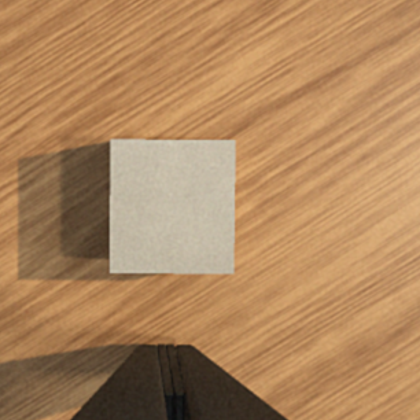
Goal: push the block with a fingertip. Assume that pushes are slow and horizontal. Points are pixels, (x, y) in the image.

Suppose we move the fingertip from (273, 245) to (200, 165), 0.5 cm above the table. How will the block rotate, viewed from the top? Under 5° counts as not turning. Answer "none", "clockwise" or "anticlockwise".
anticlockwise
